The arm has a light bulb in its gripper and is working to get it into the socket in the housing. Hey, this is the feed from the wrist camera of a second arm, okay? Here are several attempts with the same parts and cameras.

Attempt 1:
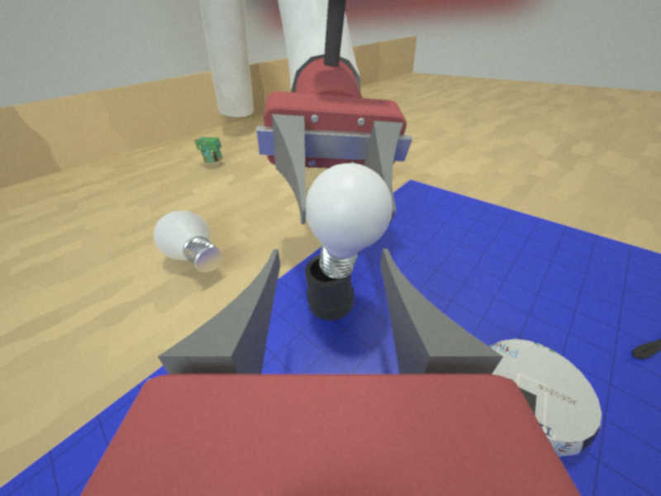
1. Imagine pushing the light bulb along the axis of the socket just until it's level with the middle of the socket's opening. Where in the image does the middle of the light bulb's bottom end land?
(336, 267)
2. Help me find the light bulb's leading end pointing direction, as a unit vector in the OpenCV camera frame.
[-0.10, 0.63, 0.77]
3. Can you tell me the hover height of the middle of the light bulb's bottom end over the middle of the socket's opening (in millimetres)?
2.9 mm

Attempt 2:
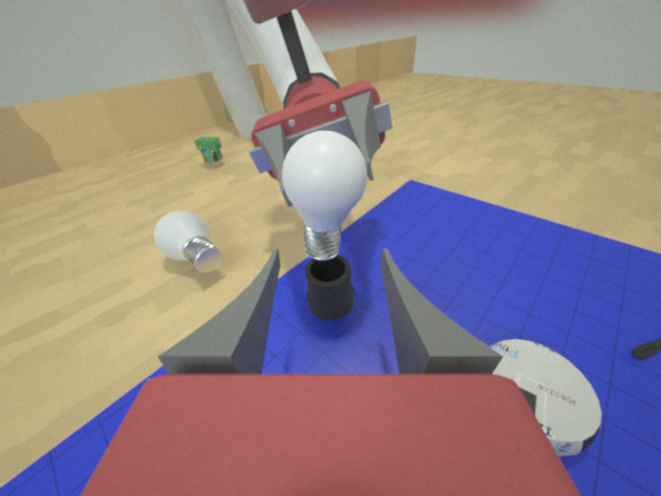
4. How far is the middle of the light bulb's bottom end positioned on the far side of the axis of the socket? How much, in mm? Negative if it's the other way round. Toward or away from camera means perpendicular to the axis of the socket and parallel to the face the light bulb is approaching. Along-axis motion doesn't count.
4.9
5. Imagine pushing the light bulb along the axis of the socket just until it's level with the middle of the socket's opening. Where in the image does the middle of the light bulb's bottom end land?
(323, 264)
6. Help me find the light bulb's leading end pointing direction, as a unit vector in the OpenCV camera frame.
[-0.05, 0.76, 0.64]
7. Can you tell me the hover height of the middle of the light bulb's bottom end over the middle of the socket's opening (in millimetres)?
15.2 mm

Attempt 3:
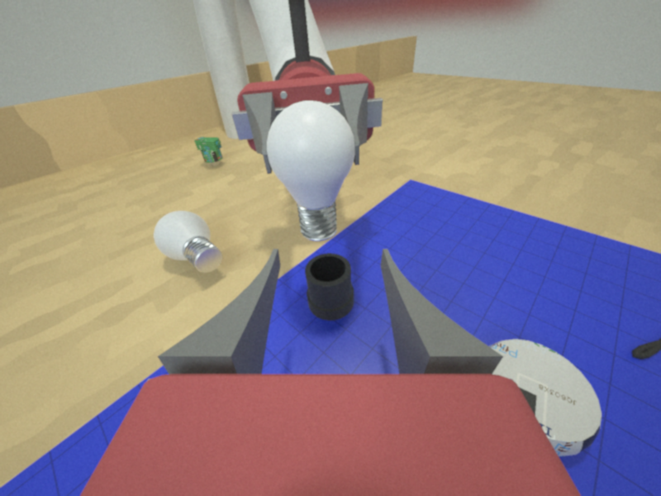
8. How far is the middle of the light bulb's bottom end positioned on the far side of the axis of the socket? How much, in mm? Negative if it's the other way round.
9.0
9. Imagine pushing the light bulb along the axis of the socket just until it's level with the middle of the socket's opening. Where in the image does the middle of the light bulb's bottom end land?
(322, 260)
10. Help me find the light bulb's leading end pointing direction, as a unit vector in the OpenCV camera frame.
[0.05, 0.78, 0.62]
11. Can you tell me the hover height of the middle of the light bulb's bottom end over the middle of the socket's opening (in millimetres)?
29.0 mm

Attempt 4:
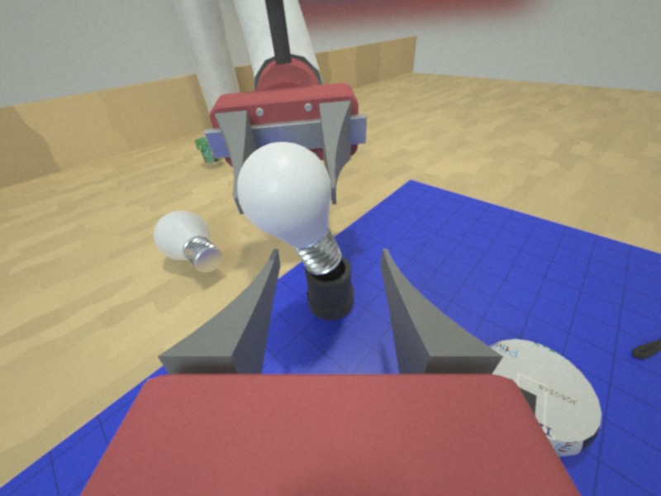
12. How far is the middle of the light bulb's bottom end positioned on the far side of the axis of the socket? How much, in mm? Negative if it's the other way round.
-11.2
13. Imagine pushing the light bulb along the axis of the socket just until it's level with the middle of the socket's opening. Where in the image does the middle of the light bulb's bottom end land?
(326, 279)
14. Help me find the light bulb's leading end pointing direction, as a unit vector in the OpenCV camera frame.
[0.36, 0.70, 0.62]
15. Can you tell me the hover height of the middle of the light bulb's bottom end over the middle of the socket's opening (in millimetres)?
18.7 mm

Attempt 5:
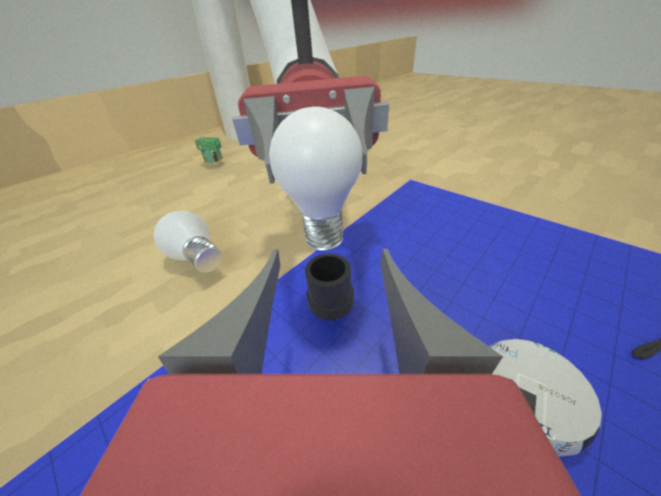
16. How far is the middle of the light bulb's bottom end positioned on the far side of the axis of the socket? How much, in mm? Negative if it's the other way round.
0.0
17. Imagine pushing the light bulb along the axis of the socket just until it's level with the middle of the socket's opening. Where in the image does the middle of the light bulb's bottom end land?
(327, 268)
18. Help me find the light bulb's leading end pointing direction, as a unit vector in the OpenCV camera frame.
[0.07, 0.75, 0.66]
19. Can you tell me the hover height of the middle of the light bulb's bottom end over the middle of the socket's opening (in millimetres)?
28.4 mm

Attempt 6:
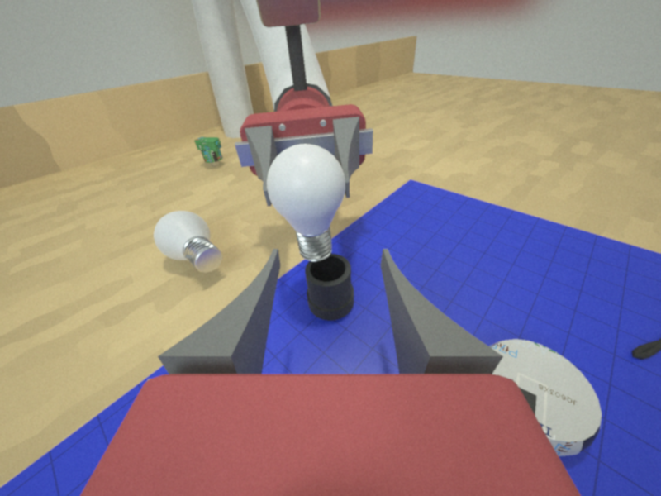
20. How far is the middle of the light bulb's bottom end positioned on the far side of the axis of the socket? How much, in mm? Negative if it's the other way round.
15.4
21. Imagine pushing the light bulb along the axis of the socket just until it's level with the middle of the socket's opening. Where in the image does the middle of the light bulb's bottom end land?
(316, 255)
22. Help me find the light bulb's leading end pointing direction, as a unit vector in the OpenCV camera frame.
[0.07, 0.75, 0.66]
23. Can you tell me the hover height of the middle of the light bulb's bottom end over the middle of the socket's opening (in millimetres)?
5.1 mm

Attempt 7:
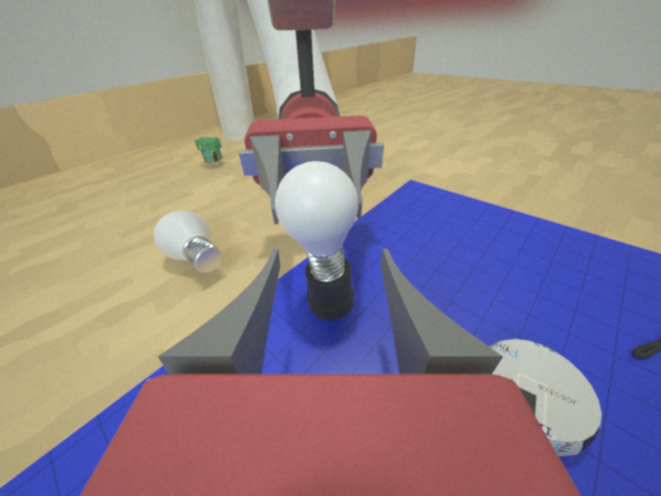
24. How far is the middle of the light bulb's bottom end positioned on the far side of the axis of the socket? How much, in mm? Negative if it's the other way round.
-2.4
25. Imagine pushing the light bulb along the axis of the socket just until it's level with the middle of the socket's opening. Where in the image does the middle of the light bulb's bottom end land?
(328, 270)
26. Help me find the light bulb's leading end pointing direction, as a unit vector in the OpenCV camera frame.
[0.11, 0.75, 0.65]
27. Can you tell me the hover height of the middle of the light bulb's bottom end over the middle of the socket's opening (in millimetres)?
0.7 mm

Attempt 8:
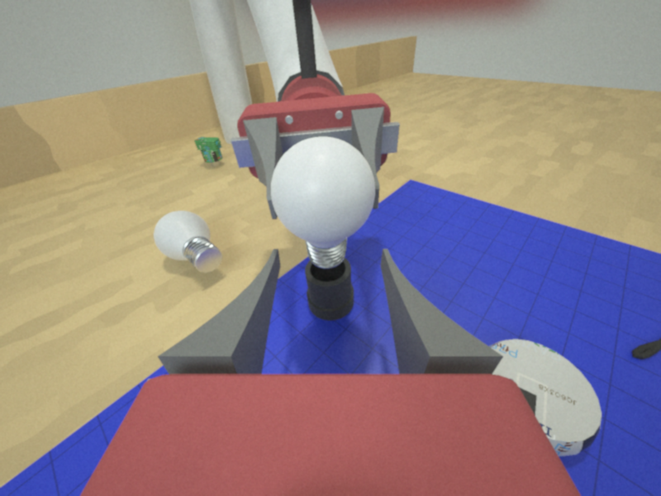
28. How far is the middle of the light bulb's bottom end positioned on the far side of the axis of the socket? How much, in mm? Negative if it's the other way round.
-9.2
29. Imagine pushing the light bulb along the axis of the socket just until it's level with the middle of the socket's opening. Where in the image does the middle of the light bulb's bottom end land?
(329, 277)
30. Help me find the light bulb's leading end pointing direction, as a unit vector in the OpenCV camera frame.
[0.02, 0.53, 0.85]
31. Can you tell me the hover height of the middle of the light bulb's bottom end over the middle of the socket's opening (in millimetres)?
24.5 mm
